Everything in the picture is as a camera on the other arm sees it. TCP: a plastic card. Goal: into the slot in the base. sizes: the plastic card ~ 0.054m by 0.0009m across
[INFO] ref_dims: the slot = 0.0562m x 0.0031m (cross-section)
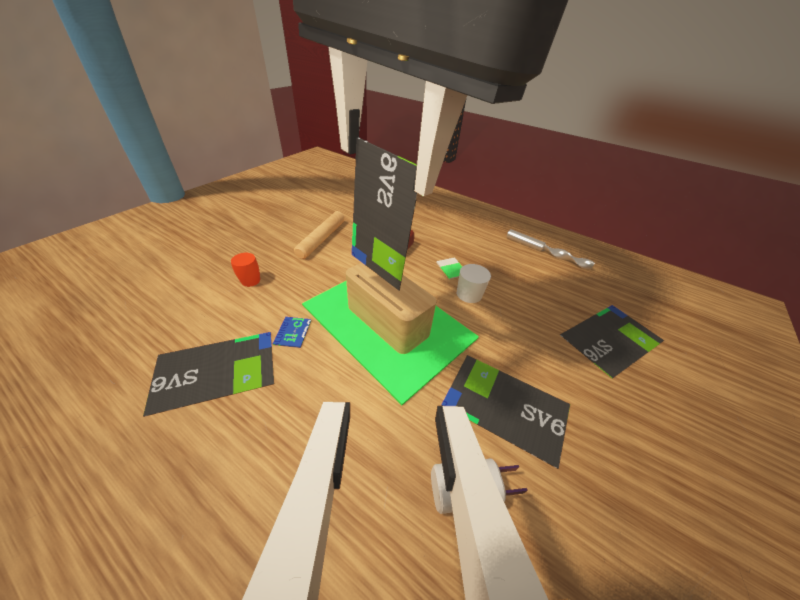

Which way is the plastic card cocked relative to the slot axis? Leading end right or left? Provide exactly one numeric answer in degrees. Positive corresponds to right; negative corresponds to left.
-5

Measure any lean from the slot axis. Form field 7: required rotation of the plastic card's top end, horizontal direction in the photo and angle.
Left, 5°

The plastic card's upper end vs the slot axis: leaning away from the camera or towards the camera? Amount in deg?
2 degrees away

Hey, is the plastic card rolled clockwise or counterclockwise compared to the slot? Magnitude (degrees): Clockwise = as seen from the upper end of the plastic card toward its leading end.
1 degree counterclockwise

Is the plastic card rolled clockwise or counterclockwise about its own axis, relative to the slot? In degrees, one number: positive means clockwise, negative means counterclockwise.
-1

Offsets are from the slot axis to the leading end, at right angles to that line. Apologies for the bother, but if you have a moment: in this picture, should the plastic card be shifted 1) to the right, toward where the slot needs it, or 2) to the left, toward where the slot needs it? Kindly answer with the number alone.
1

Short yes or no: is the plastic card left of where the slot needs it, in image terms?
Yes

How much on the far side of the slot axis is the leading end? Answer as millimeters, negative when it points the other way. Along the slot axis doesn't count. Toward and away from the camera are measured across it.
-5

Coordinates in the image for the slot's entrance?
[378, 291]

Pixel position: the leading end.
[374, 271]

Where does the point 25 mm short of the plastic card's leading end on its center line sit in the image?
[377, 243]

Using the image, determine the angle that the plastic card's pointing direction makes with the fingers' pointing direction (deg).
3

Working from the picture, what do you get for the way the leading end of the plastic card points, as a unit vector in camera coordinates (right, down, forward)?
[-0.14, 0.74, 0.66]

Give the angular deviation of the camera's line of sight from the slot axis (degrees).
47

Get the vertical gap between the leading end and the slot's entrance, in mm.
24

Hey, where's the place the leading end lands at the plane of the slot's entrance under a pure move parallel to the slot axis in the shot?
[374, 295]

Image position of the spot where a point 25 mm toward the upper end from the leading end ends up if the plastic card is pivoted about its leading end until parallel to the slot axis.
[374, 243]
